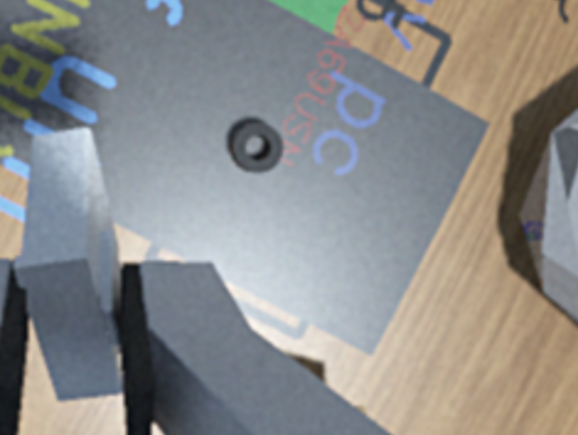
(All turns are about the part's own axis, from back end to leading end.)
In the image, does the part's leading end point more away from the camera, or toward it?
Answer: away
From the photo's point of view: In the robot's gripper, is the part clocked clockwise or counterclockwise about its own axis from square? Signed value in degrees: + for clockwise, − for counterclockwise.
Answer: -13
